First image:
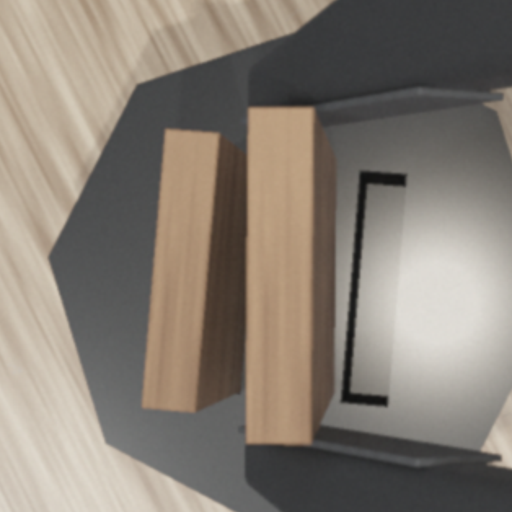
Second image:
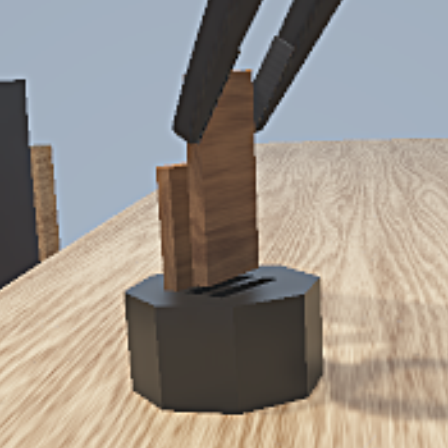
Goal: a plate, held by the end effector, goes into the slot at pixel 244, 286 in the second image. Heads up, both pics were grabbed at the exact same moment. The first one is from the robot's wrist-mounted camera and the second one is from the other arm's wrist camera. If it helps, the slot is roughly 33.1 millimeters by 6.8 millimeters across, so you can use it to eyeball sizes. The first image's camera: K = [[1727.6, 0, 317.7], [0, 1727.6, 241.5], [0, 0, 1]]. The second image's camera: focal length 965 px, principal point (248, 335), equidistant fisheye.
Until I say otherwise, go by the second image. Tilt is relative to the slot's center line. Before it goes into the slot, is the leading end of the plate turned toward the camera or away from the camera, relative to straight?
away

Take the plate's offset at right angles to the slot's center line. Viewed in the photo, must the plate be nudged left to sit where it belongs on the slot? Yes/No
No

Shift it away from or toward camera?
Toward

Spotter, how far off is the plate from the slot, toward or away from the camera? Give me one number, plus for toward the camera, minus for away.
-6.3 mm
